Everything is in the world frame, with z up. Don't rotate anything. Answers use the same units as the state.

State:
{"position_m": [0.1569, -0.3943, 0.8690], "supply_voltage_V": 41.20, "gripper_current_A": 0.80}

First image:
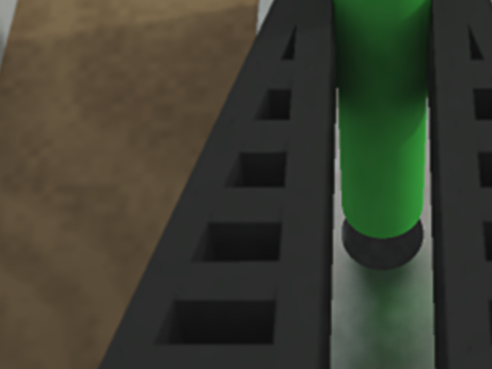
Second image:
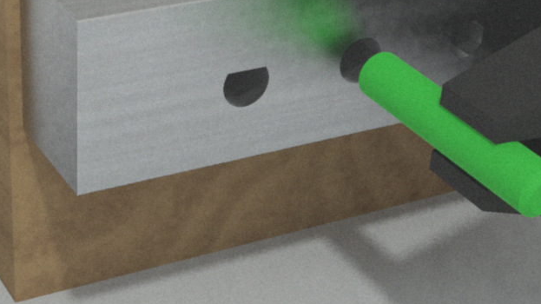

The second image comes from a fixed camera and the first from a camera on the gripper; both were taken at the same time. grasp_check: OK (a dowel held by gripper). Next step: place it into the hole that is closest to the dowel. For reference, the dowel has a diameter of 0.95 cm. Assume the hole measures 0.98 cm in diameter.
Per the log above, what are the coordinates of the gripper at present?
[0.1569, -0.3943, 0.8690]
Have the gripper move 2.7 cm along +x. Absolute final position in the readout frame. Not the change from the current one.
[0.1839, -0.3943, 0.8690]
